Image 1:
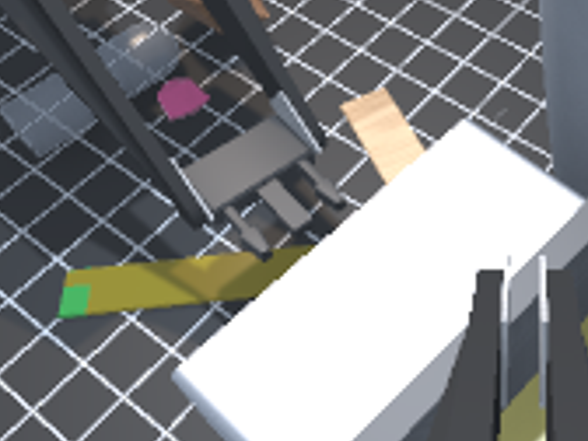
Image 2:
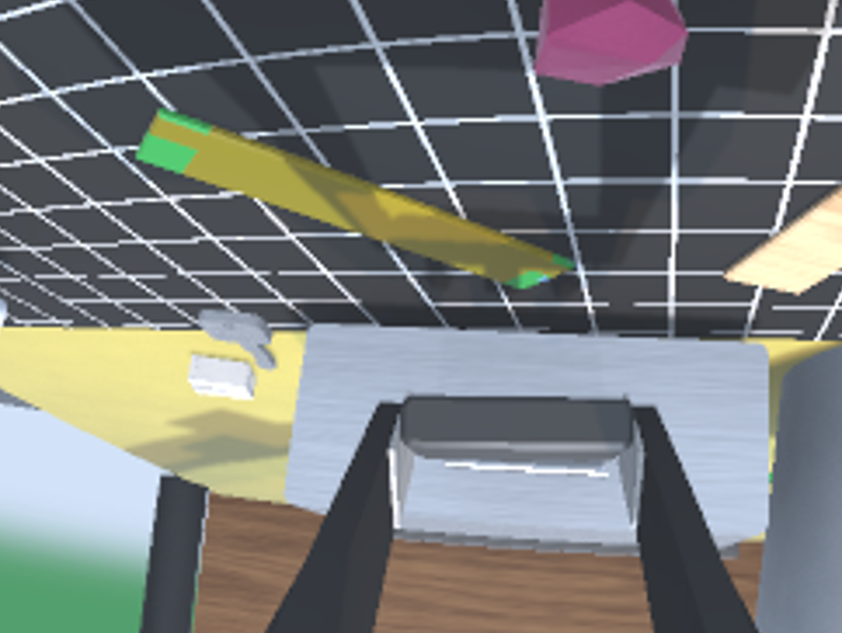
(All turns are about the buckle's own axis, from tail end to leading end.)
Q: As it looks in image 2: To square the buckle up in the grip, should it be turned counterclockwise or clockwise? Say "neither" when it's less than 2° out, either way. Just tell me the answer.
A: neither
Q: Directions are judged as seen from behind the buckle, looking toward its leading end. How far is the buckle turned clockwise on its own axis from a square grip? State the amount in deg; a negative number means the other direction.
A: 0
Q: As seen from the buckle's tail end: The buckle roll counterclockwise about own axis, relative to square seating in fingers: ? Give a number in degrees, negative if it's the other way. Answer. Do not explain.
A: 0
